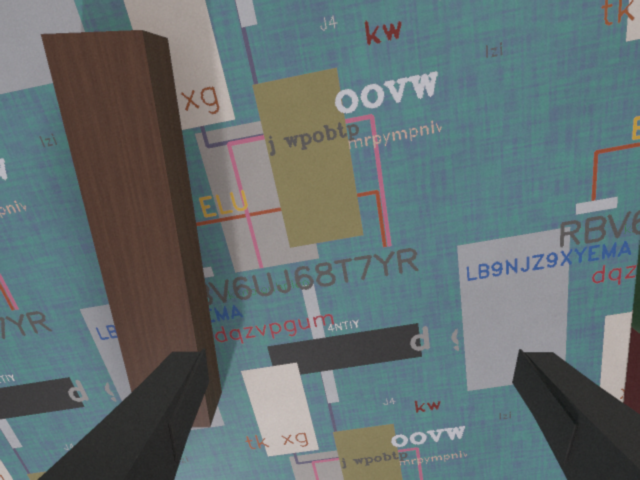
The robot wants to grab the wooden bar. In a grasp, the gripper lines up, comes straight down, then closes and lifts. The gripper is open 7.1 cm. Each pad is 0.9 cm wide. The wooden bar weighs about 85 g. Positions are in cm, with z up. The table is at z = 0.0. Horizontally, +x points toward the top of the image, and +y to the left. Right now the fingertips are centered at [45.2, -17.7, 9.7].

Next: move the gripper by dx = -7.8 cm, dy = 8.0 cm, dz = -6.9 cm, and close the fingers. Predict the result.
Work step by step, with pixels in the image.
Open fingertips: [92, 406] and [245, 406]
Their height above the table: 2.8 cm
Way in: clear.
Between the pads: nothing. They close 0.5 cm short of it.
Answer: The fingers miss it, and close on air.

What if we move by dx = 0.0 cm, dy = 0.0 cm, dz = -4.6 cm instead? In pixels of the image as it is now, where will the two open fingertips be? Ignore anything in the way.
[243, 277] and [454, 277]

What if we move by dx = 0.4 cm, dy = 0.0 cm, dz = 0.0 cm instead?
[205, 350] and [518, 350]

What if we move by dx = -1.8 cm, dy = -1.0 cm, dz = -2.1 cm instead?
[267, 369] and [507, 370]
